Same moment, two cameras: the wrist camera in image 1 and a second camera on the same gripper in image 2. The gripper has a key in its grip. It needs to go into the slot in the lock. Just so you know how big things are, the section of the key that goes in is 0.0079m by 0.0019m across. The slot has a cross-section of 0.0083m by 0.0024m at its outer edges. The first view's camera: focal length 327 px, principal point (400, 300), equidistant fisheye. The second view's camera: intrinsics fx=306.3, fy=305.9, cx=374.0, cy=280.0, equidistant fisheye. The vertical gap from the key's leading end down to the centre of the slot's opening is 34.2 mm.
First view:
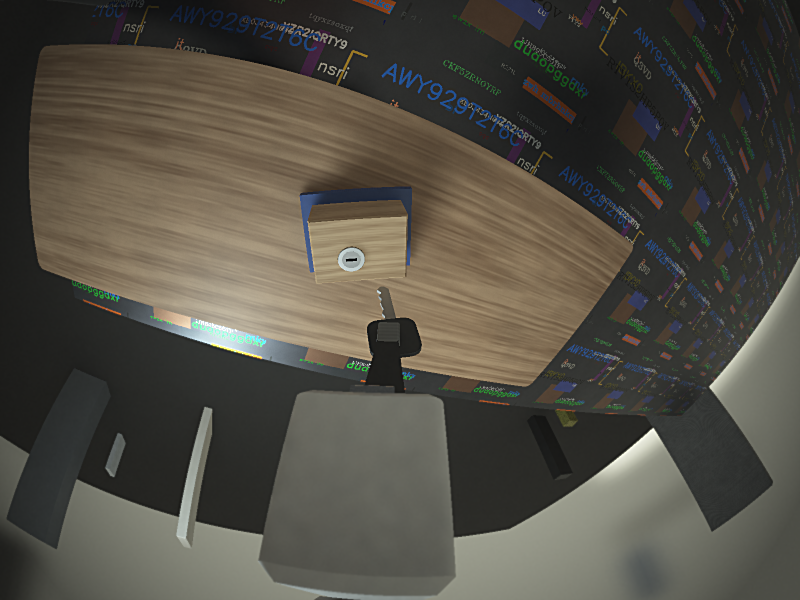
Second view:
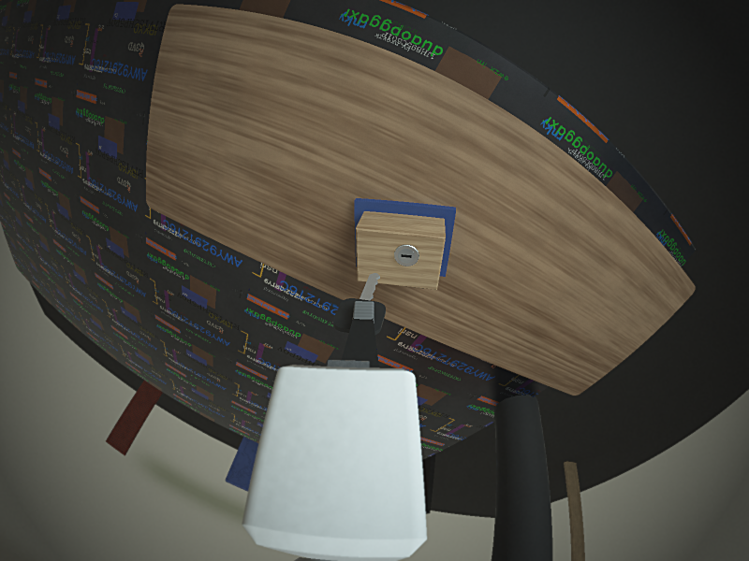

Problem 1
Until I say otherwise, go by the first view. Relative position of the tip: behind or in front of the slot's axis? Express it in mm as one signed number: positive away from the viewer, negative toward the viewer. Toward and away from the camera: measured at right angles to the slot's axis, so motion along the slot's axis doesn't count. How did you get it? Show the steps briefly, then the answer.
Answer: The first view: tip at (381, 287), slot at (351, 259)
The second view: tip at (375, 274), slot at (406, 256)
Let g be the gap along the axis, d the offset away from the first view's camera, and s the offset to the right in the first view
s ≈ 18.8 mm
In the first view it looks 19.1 mm out along the axis: 0.47 g + 0.88 d - 0.07 s = 19.1
In the second view it looks 16.1 mm out along the axis: 0.53 g - 0.84 d + 0.1 s = 16.1
Solving: g = 34.4 mm, d = 4.8 mm
Answer: 4.8

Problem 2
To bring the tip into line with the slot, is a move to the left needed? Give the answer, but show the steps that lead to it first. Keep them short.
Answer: Tip at (381, 287), slot at (351, 259)
Gap along the axis ≈ 34.2 mm
Pushed straight in, it lands at (377, 262)
Its miss has a component of 25.4 px to the right
Scale that way ≈ 1.35 px/mm
Offset = 25.4 / 1.35 = 18.8 mm
Answer: yes
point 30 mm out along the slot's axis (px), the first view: (352, 281)
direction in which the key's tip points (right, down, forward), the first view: [-0.18, -0.61, 0.77]
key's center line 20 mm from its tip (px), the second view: (369, 290)
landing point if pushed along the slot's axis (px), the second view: (383, 249)

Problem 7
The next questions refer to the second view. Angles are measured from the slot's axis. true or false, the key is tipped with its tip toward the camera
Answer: false
